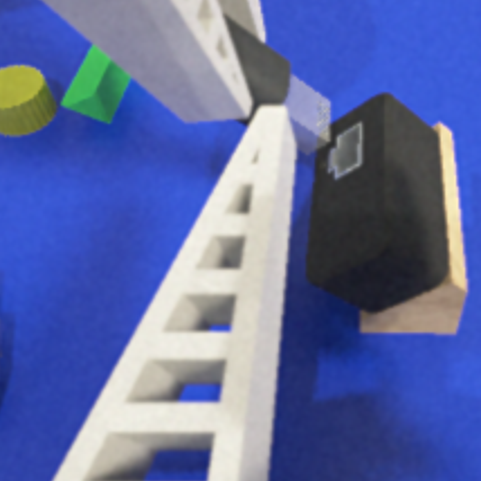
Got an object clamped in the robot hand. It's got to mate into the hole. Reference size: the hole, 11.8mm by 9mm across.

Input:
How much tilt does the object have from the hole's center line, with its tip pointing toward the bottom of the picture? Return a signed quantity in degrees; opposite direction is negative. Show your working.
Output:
Tip at [320, 128]
10 mm back along its center line: [286, 106]
If it were straight, that would be at [286, 104]
The difference has a component of 1.1 px toward the bottom of the picture
At about 4.67 px/mm, that's 1.1 / 4.67 = 0.2 mm
Its back end leans asin(0.2 / 10) = 1° that way, so its tip points toward the top of the picture
=> -1
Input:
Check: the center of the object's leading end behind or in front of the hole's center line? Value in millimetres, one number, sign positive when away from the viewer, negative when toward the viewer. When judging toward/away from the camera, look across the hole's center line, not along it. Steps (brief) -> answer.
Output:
Tip at [320, 128], hole at [348, 150]
Gap along the axis ≈ 10.0 mm
Pushed straight in, it lands at [350, 150]
Its miss has a component of 2.1 px toward the viewer
Scale that way ≈ 2.28 px/mm
Offset = 2.1 / 2.28 = 0.9 mm
=> -0.9
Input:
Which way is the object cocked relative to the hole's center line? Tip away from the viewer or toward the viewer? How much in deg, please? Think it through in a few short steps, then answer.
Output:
Tip at [320, 128]
10 mm back along its center line: [286, 106]
If it were straight, that would be at [286, 104]
The difference has a component of 0.9 px toward the viewer
At about 2.01 px/mm, that's 0.9 / 2.01 = 0.4 mm
Its back end leans asin(0.4 / 10) = 2° that way, so its tip points away from the viewer
=> away, 2°
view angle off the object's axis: 59°
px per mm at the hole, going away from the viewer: 2.3
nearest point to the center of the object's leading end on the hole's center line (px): [317, 128]
